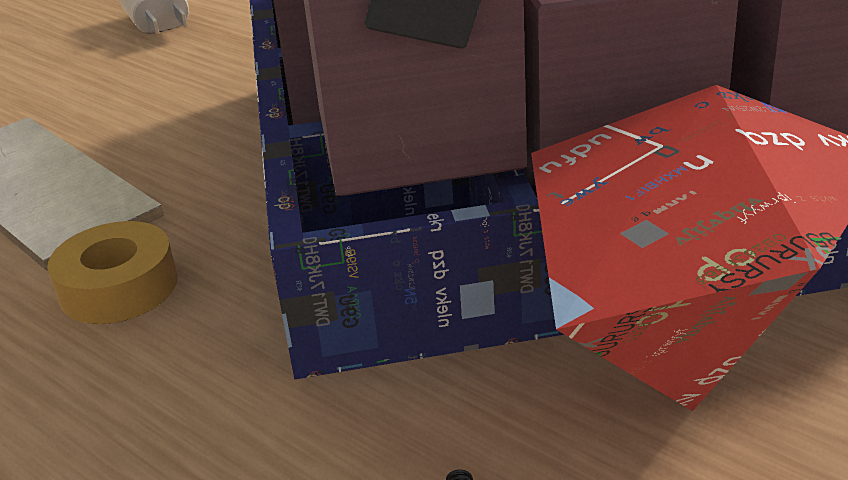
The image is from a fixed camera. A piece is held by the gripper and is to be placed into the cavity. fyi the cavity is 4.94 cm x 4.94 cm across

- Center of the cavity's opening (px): (390, 167)
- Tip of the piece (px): (417, 140)
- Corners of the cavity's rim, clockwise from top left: (289, 138), (464, 113), (505, 201), (302, 232)
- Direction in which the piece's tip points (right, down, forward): [0.07, 0.83, 0.56]
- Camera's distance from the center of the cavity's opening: 27.2 cm
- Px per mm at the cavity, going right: 3.9
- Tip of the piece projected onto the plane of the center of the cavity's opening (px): (418, 161)

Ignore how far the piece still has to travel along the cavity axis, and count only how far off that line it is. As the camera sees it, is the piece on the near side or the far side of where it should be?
the far side

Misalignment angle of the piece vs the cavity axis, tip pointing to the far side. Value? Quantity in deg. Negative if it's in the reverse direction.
0

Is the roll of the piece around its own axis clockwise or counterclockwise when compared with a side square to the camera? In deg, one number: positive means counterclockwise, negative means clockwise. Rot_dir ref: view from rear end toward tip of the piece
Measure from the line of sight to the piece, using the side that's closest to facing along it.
7
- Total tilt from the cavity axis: 0 degrees
